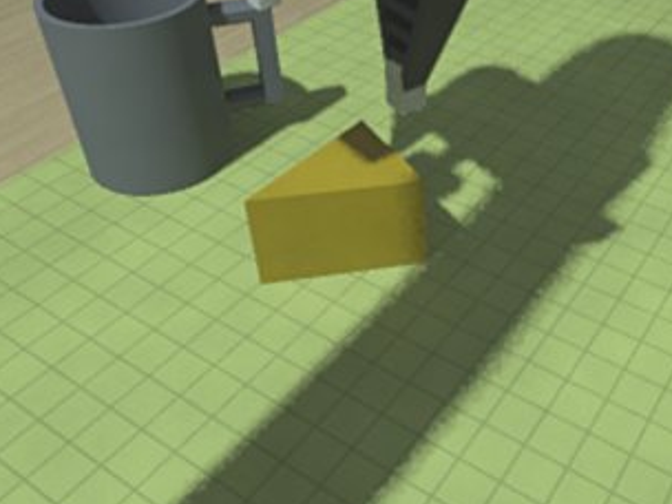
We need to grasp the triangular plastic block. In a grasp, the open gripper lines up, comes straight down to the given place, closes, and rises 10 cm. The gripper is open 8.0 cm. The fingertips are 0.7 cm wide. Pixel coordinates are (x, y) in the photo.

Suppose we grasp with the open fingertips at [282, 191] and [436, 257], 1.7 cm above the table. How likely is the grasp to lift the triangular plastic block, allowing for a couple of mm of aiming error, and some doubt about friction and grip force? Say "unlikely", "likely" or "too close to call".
likely
